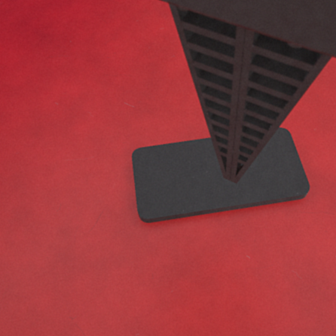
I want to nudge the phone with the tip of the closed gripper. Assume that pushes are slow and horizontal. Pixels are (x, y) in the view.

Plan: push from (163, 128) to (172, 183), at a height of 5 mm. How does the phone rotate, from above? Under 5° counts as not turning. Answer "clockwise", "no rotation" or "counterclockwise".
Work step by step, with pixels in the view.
In the view, it goes mostly down.
The center of mass is at (217, 172).
The push's line passes left of the center of mass.
Pushing down, left of the center of mass, turns it counterclockwise.
Answer: counterclockwise
